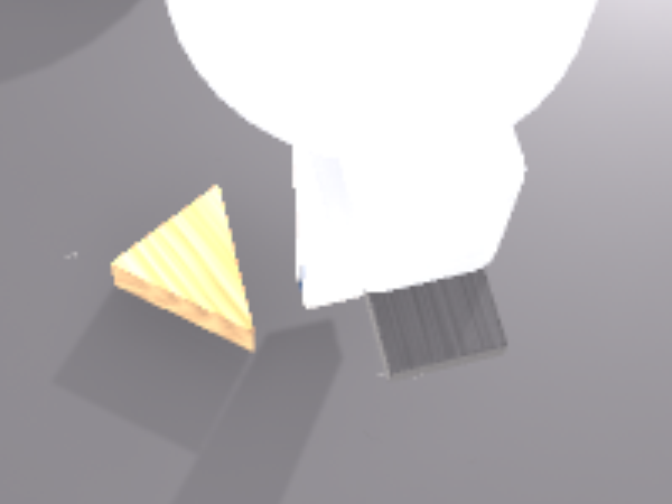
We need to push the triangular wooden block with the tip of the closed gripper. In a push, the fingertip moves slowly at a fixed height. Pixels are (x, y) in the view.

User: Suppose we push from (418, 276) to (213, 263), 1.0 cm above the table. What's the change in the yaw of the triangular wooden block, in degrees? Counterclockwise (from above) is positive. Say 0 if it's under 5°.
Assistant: 0
